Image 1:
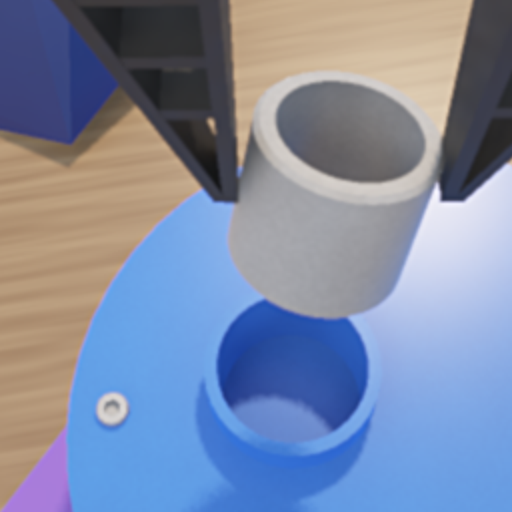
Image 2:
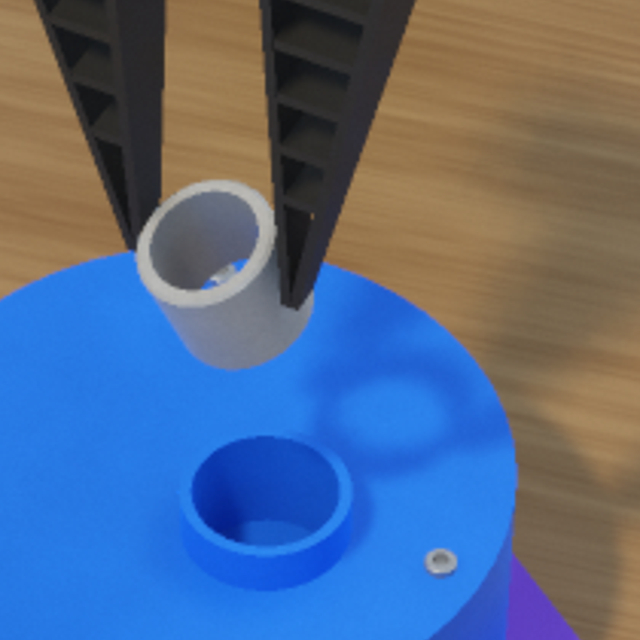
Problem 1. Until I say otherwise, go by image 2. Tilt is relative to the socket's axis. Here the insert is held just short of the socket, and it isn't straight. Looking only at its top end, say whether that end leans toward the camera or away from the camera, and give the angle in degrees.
Toward the camera, 13°
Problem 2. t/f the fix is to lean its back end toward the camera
false
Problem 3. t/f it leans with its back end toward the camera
true
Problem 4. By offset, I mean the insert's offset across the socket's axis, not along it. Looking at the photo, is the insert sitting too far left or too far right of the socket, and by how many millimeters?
Too far left, 2.9 mm
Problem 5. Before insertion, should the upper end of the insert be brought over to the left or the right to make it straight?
right
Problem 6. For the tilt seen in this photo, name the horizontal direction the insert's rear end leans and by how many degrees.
Left, 18°
